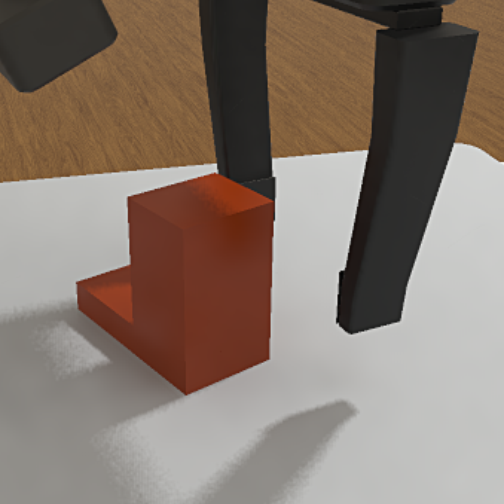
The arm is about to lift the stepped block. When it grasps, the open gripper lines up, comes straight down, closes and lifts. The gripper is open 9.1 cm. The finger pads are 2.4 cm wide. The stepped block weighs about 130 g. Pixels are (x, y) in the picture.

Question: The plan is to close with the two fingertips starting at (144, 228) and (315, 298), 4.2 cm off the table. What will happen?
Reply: It's held firmly, and lifts cleanly.
